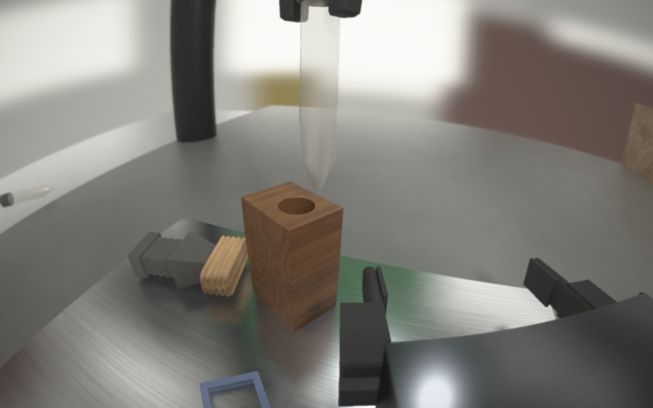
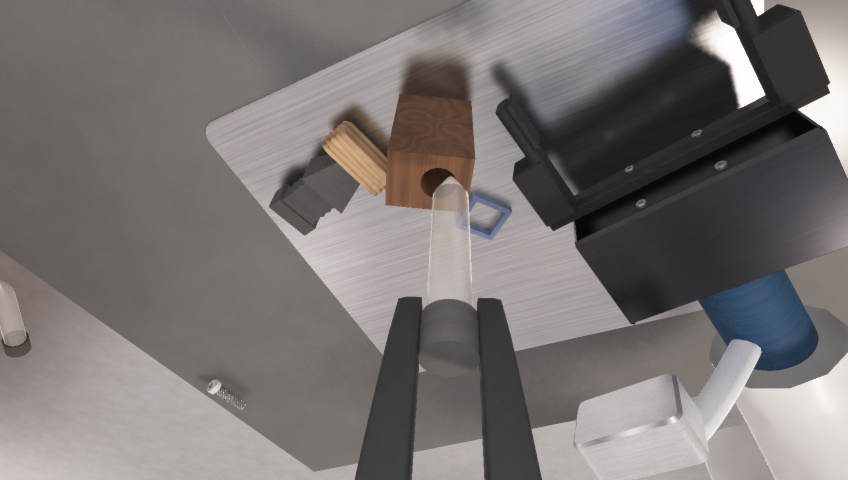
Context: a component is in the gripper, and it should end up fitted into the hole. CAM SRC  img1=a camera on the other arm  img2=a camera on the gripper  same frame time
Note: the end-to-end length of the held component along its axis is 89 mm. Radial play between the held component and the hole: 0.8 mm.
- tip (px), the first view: (317,187)
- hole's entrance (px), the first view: (296,205)
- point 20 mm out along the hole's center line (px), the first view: (296,161)
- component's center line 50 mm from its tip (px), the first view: (319,64)
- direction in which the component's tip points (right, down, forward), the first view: [-0.02, 0.89, 0.46]
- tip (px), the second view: (450,180)
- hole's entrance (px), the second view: (438,183)
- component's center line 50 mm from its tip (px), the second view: (449,262)
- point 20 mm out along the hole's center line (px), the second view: (437,210)
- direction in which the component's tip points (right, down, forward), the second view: [0.05, -0.66, 0.75]
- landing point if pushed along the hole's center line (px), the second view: (450,169)
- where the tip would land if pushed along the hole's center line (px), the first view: (317,204)
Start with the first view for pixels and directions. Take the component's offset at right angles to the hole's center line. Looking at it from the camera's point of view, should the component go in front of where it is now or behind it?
front
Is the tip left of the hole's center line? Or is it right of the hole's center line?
right
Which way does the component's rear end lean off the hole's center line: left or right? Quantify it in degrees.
left, 1°
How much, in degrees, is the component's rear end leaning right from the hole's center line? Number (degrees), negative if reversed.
-1
